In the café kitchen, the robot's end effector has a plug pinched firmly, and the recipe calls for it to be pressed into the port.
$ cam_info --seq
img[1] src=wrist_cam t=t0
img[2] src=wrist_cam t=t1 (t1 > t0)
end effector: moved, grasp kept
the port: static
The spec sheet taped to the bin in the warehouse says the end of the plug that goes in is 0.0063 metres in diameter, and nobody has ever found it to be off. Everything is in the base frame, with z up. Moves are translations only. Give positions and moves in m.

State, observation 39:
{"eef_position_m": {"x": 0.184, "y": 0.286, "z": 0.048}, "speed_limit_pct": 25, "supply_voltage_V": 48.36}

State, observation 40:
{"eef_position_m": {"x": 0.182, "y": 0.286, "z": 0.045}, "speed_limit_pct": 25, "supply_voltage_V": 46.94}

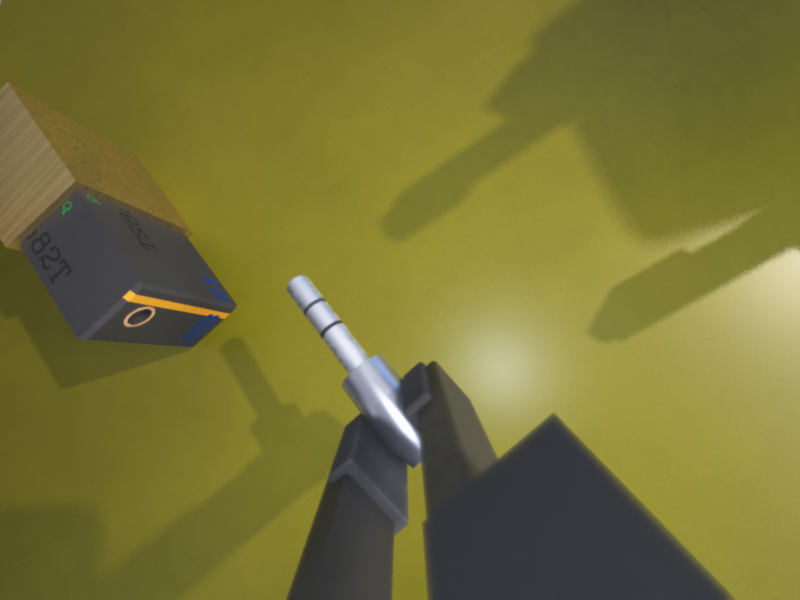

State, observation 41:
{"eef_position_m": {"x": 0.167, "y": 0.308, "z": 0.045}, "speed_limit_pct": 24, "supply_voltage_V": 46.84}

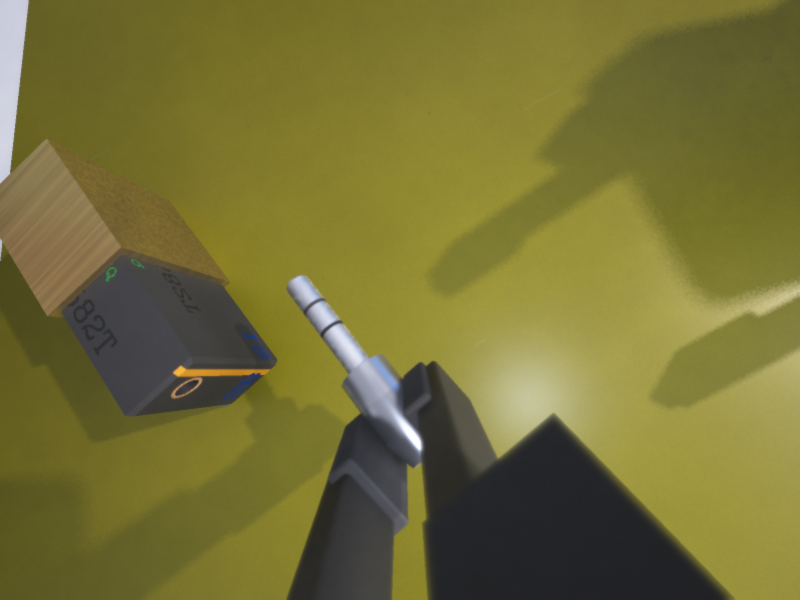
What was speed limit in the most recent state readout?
24%
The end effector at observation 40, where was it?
{"x": 0.182, "y": 0.286, "z": 0.045}
